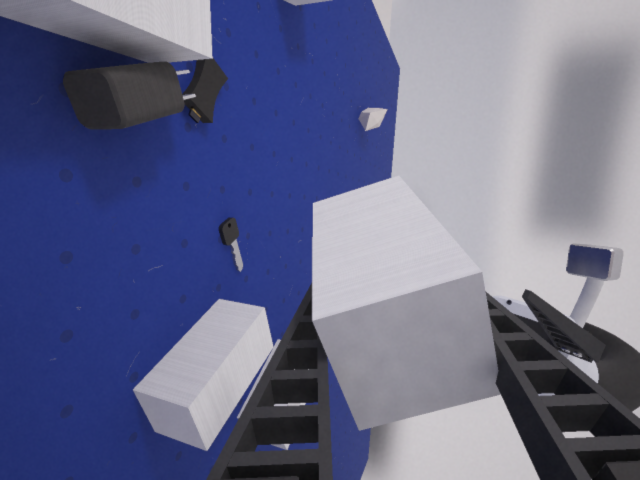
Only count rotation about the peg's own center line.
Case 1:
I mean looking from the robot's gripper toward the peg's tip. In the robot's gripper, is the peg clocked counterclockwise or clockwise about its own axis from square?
counterclockwise

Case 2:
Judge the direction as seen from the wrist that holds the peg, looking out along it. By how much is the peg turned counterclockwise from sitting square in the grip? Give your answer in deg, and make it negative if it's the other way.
+17
